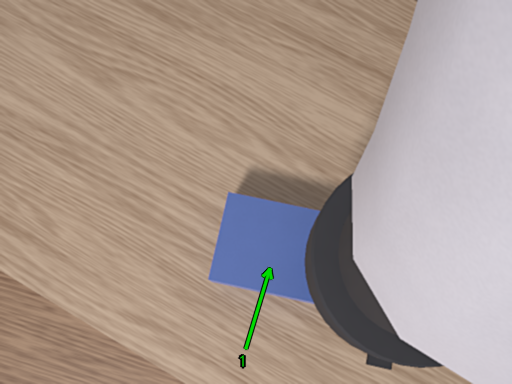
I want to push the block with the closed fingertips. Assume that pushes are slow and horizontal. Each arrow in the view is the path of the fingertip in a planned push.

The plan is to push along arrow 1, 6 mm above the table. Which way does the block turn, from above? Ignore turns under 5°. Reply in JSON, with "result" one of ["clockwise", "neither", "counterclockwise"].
{"result": "neither"}
